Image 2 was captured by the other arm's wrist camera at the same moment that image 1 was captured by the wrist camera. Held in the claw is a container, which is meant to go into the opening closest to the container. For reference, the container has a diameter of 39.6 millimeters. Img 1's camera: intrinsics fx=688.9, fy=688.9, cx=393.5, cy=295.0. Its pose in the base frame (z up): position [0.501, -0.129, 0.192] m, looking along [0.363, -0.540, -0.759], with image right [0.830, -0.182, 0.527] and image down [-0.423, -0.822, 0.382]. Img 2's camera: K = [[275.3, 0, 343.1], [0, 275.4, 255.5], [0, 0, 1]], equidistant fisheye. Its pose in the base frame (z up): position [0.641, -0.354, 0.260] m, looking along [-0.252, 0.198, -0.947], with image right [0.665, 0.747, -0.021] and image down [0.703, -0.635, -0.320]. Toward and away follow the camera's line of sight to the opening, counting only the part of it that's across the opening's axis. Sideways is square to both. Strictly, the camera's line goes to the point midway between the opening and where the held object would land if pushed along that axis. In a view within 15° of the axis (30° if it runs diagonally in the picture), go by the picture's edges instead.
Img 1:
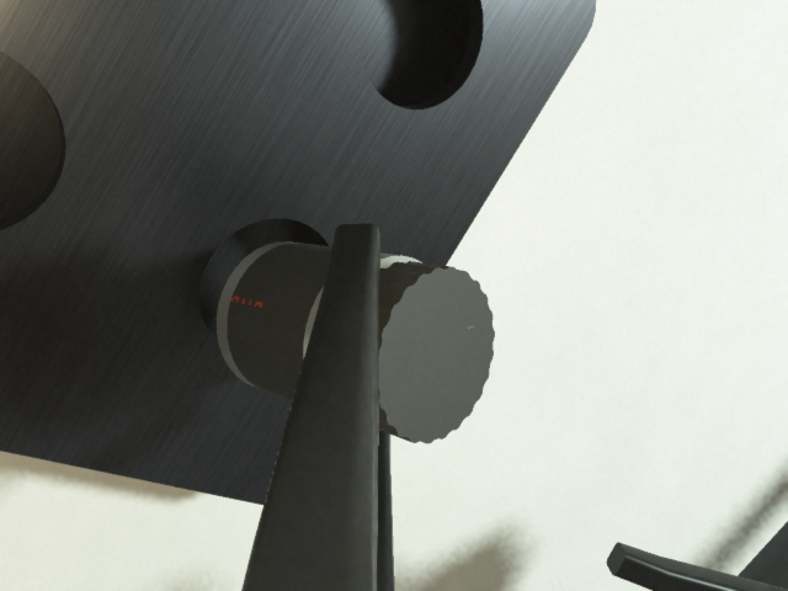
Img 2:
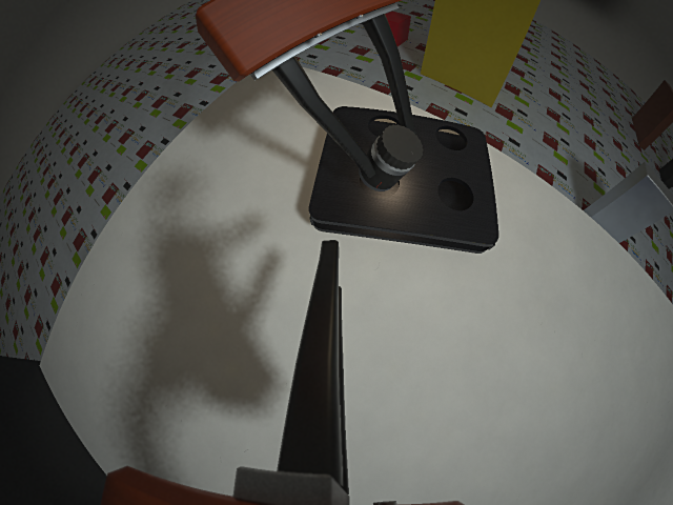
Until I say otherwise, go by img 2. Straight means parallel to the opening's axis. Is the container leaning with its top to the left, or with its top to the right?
Top to the right
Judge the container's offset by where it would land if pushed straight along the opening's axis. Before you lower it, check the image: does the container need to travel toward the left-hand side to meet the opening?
No
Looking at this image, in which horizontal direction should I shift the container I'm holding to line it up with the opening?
To the right.
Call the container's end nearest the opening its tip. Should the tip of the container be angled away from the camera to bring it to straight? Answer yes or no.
no
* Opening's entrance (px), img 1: (271, 288)
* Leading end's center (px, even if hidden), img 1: (277, 315)
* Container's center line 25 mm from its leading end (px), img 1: (339, 330)
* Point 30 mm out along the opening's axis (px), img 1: (319, 334)
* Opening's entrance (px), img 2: (379, 181)
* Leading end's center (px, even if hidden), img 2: (376, 174)
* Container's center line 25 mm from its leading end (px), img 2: (387, 161)
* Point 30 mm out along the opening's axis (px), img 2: (382, 163)
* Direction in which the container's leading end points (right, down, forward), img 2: [-0.27, 0.19, 0.94]
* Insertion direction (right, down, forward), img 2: [0.02, 0.32, 0.95]
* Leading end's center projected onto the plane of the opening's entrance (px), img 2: (375, 180)
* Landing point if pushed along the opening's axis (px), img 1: (262, 299)
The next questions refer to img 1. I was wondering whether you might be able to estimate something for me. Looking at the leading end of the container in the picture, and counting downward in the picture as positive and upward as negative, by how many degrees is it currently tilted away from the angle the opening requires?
+18.4°
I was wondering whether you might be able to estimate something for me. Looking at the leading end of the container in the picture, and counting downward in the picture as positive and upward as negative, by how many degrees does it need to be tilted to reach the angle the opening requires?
-18.4°
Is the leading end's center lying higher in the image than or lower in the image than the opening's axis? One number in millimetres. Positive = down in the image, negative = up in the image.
4
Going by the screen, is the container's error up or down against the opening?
The error is down on the screen.
